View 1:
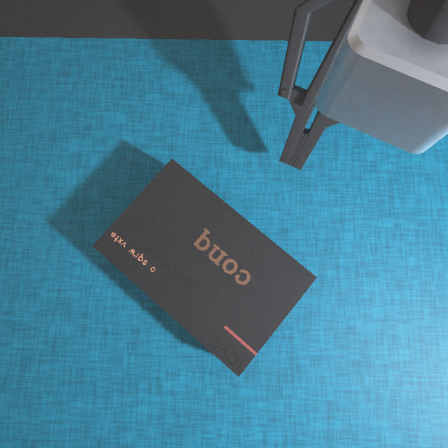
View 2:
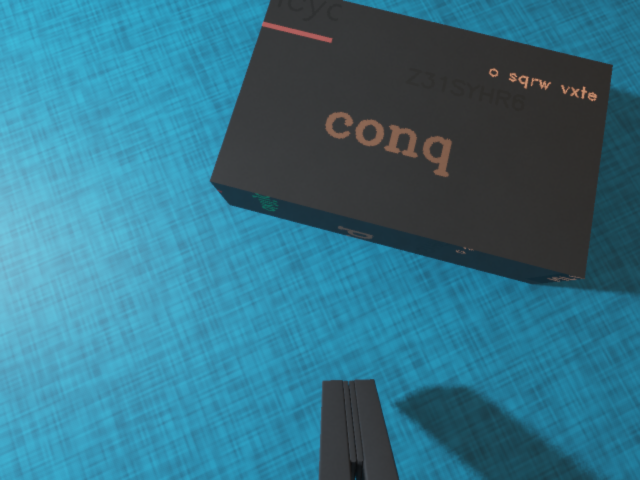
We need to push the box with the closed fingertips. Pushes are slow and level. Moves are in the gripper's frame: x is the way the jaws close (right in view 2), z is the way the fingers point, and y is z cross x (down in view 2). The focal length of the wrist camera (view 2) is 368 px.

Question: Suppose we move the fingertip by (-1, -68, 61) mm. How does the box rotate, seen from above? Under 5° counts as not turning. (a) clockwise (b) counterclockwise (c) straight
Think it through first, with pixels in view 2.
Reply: The push goes from (347, 391) to (336, 127).
In view 2, it goes mostly up.
The center of mass is at (408, 139). Projected to the push's height, it's at (413, 131).
The push's line passes left of the center of mass.
Pushing up, left of the center of mass, turns it clockwise.
Answer: a

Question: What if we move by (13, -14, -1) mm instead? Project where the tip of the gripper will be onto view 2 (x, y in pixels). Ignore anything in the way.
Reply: (393, 364)

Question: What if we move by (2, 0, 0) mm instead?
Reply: (354, 391)
